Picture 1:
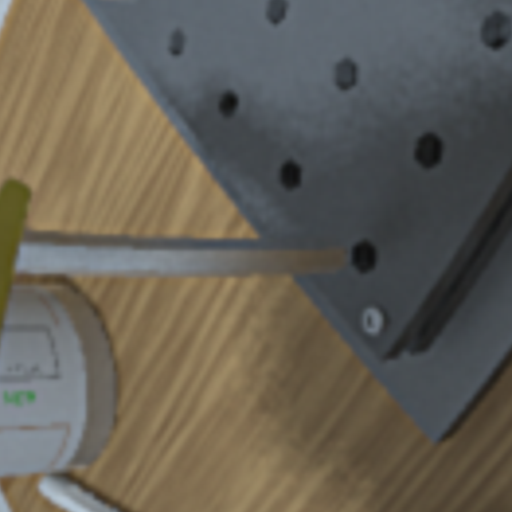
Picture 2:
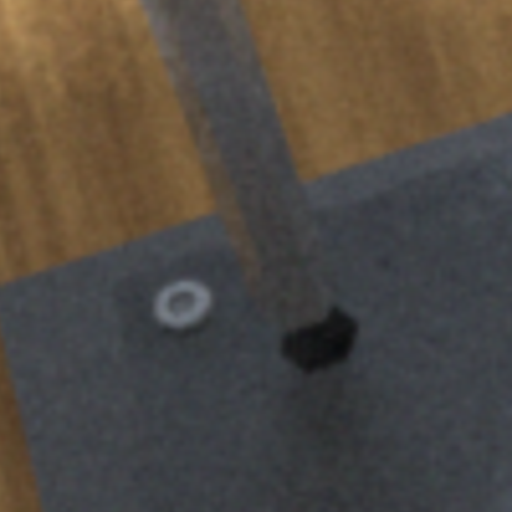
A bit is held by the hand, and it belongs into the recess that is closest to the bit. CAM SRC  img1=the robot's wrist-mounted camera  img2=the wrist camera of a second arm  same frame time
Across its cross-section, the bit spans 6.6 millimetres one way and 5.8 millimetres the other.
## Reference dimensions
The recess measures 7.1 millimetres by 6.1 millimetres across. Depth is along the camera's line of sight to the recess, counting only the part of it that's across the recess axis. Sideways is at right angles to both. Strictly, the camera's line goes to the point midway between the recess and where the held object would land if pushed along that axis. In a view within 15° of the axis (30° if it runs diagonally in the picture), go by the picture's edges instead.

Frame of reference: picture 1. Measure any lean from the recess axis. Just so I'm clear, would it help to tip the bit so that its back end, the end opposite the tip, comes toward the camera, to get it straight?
Yes
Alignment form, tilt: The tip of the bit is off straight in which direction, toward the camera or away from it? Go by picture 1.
The tip is off straight by 8.3° toward the camera.
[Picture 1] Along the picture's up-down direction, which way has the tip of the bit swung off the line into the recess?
Downward
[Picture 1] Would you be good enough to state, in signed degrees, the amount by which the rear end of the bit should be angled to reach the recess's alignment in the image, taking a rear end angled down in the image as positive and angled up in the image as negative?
+1.6°
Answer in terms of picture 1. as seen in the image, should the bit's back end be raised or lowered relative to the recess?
it should be lowered.
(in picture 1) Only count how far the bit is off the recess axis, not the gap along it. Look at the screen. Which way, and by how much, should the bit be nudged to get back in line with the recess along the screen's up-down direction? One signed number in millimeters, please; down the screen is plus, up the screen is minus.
+0.7 mm
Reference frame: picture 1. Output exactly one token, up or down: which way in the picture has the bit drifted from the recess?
up
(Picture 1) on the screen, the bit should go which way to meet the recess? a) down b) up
a
